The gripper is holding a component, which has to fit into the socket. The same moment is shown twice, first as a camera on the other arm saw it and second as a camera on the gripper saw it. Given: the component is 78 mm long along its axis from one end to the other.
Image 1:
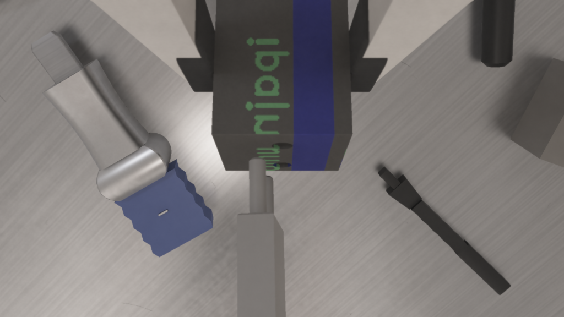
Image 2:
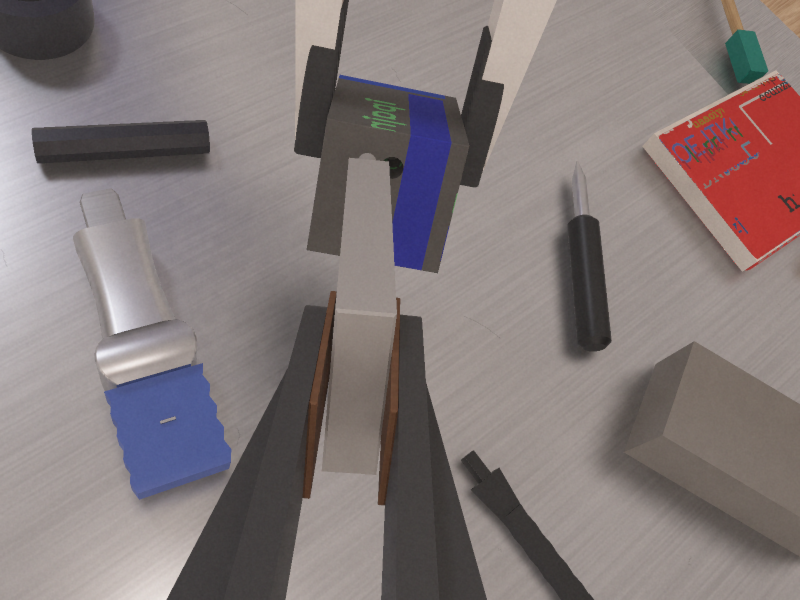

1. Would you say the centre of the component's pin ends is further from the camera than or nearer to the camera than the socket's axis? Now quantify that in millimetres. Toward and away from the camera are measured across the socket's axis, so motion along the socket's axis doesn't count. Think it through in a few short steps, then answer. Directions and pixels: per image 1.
Image 1: leading end at [261, 168], socket at [282, 156]
Image 2: leading end at [363, 198], socket at [384, 203]
Let g be the gap along the axis, d the offset away from image 1's camera, and s the offset to the right in image 1
s ≈ -5.3 mm
In image 1 it looks 3.2 mm out along the axis: 0.96 g + 0.28 d + 0.01 s = 3.2
In image 2 it looks -1.0 mm out along the axis: 0.36 g + 0.92 d + 0.16 s = -1.0
Solving: g = 3.9 mm, d = -1.7 mm
=> 1.7 mm nearer

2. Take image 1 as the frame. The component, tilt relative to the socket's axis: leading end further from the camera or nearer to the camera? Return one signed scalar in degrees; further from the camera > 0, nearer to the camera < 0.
0

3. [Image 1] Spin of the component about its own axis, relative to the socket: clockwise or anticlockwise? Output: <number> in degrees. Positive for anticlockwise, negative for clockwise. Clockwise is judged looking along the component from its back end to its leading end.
5

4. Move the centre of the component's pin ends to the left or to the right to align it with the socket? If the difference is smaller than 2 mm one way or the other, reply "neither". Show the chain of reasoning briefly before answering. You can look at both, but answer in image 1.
Leading end at [261, 168], socket at [282, 156]
Gap along the axis ≈ 3.8 mm
Pushed straight in, it lands at [261, 154]
Its miss has a component of 20.3 px to the left
Scale that way ≈ 3.81 px/mm
Offset = 20.3 / 3.81 = 5.3 mm
=> Right

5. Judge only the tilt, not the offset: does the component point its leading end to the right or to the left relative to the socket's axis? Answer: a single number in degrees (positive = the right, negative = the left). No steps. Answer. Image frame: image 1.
-1
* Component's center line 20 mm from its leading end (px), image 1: [262, 245]
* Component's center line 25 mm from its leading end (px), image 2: [362, 243]
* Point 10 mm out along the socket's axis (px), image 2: [384, 219]
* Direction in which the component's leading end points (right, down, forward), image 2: [-0.03, -0.48, 0.88]
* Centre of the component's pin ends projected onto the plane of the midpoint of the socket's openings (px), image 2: [364, 192]

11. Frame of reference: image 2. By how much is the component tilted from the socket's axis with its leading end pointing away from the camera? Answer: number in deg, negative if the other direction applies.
0
